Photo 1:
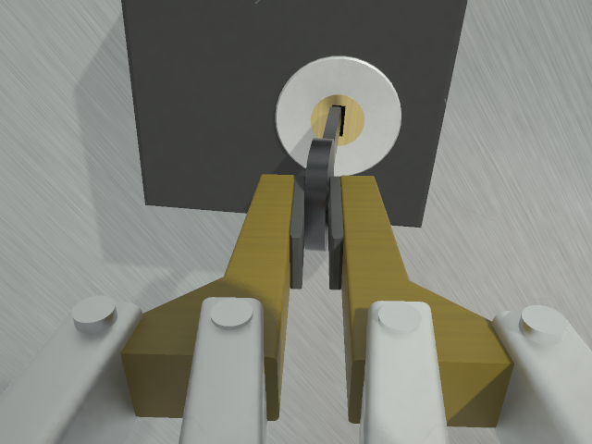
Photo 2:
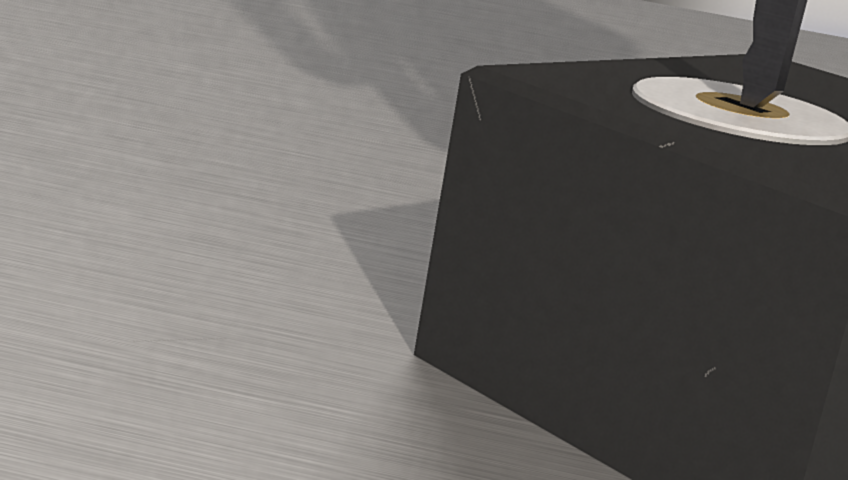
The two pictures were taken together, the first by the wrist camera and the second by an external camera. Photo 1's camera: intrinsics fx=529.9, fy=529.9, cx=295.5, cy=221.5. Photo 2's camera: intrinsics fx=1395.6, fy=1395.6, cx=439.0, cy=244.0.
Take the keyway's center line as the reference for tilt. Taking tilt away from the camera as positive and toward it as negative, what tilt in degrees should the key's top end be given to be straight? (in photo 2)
-3°
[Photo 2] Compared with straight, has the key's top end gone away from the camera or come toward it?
Away
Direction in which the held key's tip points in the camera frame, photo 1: [0.14, -0.53, 0.84]
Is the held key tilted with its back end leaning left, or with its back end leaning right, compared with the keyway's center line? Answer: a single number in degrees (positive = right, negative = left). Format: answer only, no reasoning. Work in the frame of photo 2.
1
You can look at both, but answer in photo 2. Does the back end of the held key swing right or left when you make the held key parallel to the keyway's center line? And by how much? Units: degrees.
Left, 1°
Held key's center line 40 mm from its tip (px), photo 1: (319, 197)
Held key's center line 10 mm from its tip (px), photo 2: (769, 35)
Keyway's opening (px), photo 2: (742, 104)
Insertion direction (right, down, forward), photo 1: [0.08, -0.52, 0.85]
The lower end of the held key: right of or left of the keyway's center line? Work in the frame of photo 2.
Right
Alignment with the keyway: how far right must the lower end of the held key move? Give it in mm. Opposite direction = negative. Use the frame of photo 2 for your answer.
-1
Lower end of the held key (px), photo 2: (751, 105)
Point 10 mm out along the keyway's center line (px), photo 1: (337, 136)
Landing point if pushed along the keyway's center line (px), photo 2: (750, 106)
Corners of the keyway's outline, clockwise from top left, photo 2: (712, 97), (725, 96), (772, 112), (759, 113)
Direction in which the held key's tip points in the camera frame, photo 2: [-0.19, 0.95, 0.27]
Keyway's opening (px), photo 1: (337, 121)
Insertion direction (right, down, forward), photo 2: [-0.16, 0.93, 0.32]
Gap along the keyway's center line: 0 mm
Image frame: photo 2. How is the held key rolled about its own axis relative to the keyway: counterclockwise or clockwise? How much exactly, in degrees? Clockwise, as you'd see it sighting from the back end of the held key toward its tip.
Counterclockwise, 3°
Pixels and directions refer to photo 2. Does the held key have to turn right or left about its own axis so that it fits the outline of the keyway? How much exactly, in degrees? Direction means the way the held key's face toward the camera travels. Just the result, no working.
Left, 3°
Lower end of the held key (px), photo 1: (336, 117)
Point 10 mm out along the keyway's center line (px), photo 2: (758, 35)
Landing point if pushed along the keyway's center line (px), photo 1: (336, 116)
